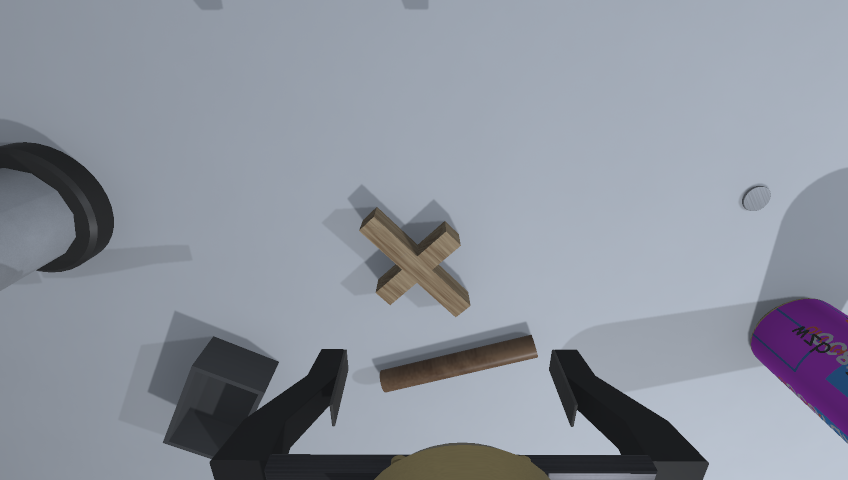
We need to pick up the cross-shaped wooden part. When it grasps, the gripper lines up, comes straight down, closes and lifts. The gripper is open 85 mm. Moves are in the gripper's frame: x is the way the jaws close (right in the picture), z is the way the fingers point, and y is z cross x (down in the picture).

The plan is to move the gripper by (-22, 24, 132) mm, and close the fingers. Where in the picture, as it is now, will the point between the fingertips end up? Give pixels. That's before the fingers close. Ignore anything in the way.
(408, 264)

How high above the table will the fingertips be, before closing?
11 mm

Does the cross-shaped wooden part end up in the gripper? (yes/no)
yes
